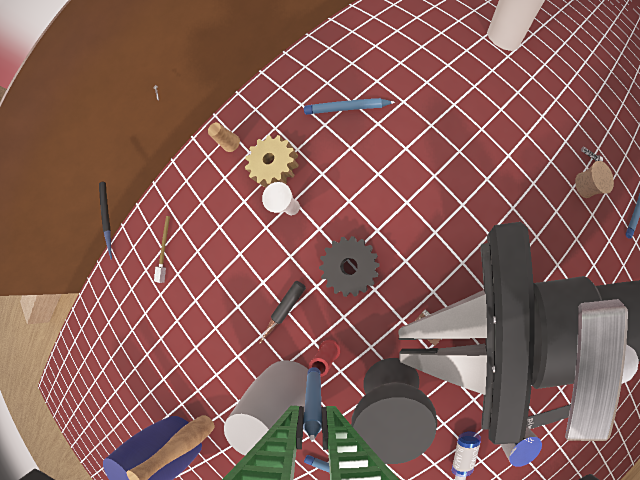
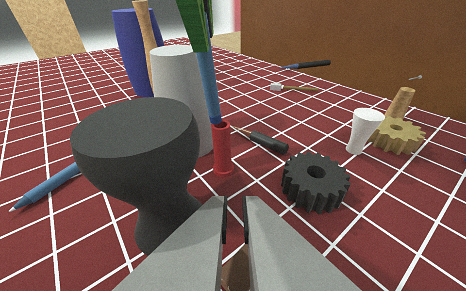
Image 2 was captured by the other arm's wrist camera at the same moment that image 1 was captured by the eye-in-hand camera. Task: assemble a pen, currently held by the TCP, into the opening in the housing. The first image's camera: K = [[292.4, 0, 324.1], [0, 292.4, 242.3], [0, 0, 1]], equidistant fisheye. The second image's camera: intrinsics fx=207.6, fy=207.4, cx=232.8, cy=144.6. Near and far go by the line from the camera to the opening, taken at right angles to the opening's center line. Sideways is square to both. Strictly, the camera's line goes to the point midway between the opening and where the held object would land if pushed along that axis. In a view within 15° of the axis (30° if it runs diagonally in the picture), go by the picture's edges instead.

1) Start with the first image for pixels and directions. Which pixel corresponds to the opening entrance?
[318, 367]
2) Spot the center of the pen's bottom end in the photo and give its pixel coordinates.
[314, 372]
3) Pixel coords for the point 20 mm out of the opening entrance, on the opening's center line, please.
[312, 377]
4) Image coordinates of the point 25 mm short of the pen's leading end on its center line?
[313, 387]
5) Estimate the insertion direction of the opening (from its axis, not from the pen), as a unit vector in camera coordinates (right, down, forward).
[0.19, 0.08, 0.98]
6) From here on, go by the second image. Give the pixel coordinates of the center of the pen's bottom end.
[216, 121]
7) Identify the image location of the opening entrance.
[220, 124]
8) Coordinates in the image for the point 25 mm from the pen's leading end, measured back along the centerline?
[211, 94]
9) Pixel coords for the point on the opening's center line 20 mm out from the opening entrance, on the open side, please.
[219, 100]
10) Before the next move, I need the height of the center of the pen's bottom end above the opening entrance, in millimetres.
0.9
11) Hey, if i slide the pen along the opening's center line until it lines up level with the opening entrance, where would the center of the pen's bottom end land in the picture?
[216, 122]
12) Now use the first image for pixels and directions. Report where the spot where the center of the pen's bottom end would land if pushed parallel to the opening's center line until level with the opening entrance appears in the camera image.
[314, 372]
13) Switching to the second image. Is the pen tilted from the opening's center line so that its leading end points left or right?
right
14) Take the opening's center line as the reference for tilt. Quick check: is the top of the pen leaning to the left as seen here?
Yes.
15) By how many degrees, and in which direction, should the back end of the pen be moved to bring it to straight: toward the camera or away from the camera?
12°, away from the camera
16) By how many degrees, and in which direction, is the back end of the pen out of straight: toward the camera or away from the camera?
12°, toward the camera
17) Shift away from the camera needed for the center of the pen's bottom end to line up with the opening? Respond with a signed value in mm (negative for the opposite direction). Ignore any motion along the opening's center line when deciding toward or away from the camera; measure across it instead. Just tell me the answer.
-3.8
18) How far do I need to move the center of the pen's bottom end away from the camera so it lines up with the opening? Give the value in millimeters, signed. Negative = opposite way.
-3.8
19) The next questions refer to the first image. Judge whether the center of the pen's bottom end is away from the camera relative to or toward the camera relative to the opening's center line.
away
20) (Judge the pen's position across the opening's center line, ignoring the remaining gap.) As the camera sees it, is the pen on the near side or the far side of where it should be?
the far side
